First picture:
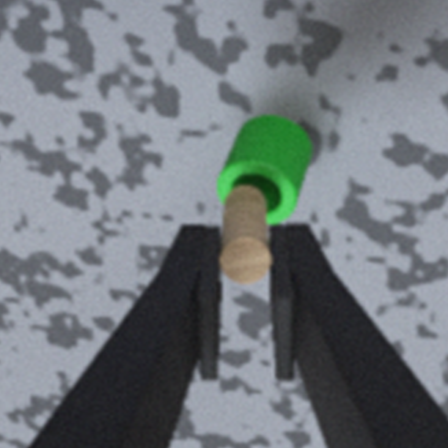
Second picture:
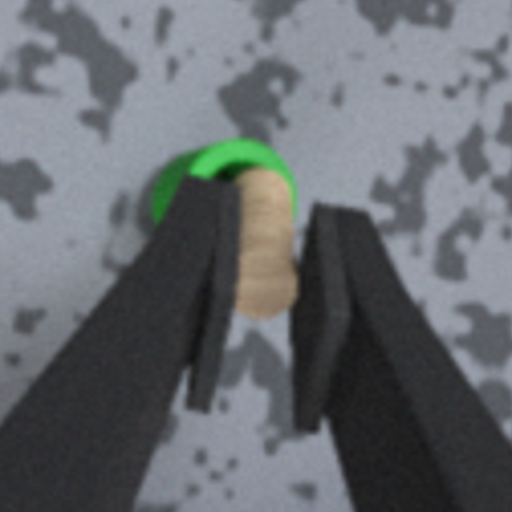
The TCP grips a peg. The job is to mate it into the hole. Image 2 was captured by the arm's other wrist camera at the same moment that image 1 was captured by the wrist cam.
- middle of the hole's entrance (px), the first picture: (256,195)
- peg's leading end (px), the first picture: (244,205)
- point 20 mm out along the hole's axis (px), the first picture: (229,267)
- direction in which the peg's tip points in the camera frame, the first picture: [0.00, -0.33, 0.94]
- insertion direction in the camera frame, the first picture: [0.24, -0.67, 0.70]
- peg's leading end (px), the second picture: (260,198)
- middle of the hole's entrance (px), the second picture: (241,199)
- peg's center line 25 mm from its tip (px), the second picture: (260,268)
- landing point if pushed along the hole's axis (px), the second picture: (252,199)
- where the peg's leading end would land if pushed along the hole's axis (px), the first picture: (248,195)
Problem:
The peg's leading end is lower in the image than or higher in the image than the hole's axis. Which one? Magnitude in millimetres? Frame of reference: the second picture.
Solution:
0 mm
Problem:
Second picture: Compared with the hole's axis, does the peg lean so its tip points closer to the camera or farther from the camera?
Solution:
farther
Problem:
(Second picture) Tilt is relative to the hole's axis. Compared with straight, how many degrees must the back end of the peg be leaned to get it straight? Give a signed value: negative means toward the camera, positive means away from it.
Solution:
+22°
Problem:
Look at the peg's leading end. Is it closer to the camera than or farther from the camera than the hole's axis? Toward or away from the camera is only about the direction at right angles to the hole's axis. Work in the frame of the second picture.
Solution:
farther
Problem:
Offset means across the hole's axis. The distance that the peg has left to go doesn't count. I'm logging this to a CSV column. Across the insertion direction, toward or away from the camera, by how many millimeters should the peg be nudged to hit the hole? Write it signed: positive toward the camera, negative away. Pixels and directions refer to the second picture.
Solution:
1
